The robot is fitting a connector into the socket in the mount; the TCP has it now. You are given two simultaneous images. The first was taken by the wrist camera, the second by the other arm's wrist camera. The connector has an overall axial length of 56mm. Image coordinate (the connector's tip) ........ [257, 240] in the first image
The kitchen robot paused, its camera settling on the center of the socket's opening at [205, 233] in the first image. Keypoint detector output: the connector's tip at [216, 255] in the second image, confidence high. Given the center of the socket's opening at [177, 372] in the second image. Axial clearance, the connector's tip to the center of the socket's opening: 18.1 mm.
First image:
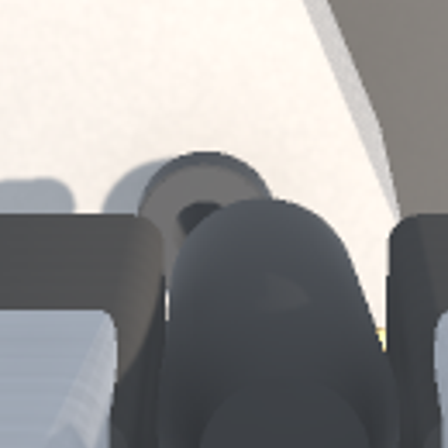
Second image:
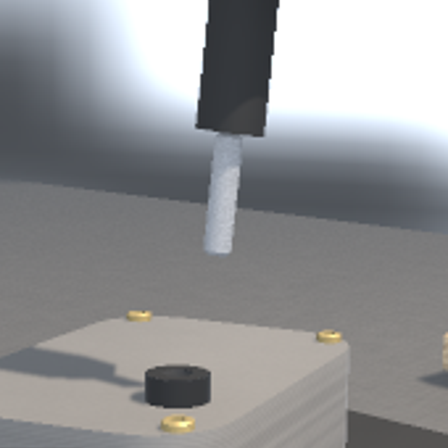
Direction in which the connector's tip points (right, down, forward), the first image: [-0.03, -0.06, 1.00]
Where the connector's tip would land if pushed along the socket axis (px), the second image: [214, 373]
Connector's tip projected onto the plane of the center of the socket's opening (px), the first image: [259, 176]

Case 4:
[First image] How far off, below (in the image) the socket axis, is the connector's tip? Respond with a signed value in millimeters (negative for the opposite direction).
-4.0

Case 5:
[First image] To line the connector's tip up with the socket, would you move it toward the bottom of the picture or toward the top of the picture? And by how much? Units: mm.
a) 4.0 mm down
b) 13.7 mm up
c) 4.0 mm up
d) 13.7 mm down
a

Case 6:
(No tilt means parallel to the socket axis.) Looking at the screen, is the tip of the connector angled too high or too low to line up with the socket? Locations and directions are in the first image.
Too low
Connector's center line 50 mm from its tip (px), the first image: [280, 423]

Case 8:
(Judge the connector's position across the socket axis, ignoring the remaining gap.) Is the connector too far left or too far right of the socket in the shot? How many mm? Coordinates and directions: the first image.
Right, 3.7 mm
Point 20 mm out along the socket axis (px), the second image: [179, 240]
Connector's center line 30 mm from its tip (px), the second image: [238, 49]
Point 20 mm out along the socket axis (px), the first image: [195, 313]
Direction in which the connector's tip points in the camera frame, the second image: [-0.14, 0.98, 0.16]

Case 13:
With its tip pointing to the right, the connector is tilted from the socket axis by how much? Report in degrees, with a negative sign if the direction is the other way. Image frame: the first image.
-2

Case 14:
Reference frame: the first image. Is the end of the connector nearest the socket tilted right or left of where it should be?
left

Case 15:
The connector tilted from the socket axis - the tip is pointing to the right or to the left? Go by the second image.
Left
